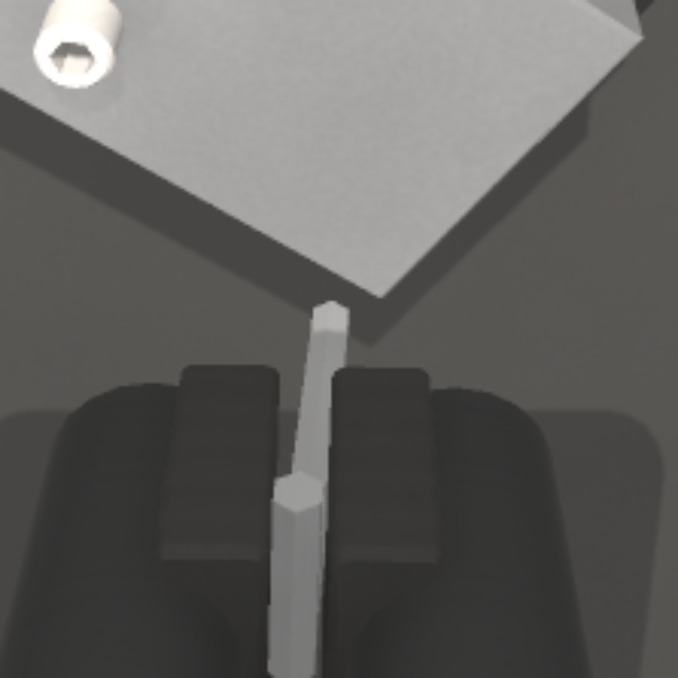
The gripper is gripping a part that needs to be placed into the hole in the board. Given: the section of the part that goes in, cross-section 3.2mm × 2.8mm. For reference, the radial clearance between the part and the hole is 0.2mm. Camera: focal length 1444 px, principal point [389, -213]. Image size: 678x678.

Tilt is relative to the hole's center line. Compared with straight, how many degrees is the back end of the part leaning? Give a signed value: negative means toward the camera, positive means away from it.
-10°

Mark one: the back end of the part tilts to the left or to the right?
left

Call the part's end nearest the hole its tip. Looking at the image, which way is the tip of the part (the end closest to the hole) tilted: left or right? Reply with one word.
right

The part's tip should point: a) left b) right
a

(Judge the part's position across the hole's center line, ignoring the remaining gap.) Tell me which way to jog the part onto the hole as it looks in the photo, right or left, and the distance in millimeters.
Left, 23.6 millimeters

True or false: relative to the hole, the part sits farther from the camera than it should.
True

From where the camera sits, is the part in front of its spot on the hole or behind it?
behind
